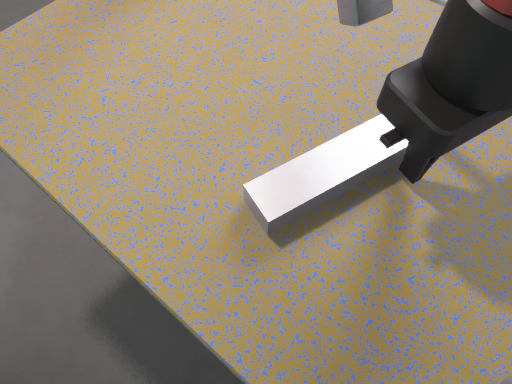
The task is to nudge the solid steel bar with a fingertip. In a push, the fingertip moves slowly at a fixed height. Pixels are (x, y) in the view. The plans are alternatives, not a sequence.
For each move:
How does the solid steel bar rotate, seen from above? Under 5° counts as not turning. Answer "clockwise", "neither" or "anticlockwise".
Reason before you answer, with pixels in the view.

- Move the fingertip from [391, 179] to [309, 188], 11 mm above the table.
Center of mass: [337, 166]
Looking along the push, its line passes 18 mm left of the center of mass.
Pushing on the left turns it clockwise.
Answer: clockwise

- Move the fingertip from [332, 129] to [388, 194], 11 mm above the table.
Center of mass: [337, 166]
Looking along the push, its line passes 23 mm left of the center of mass.
Pushing on the left turns it clockwise.
Answer: clockwise

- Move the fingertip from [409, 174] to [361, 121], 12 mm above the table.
Center of mass: [337, 166]
Looking along the push, its line passes 52 mm right of the center of mass.
Pushing on the right turns it counterclockwise.
Answer: anticlockwise

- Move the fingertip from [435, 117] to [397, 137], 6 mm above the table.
Center of mass: [337, 166]
The line of the push goes through the center of mass.
That leaves almost no lever to turn it.
Answer: neither

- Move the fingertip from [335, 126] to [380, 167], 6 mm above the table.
Center of mass: [337, 166]
Looking along the push, its line passes 35 mm left of the center of mass.
Pushing on the left turns it clockwise.
Answer: clockwise

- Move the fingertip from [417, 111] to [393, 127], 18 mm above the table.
Center of mass: [337, 166]
The line of the push goes through the center of mass.
That leaves almost no lever to turn it.
Answer: neither

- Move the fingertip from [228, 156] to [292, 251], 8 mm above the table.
Center of mass: [337, 166]
Looking along the push, its line passes 77 mm right of the center of mass.
Pushing on the right turns it counterclockwise.
Answer: anticlockwise

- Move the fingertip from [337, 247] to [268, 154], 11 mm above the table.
Center of mass: [337, 166]
Looking along the push, its line passes 45 mm left of the center of mass.
Pushing on the left turns it clockwise.
Answer: clockwise
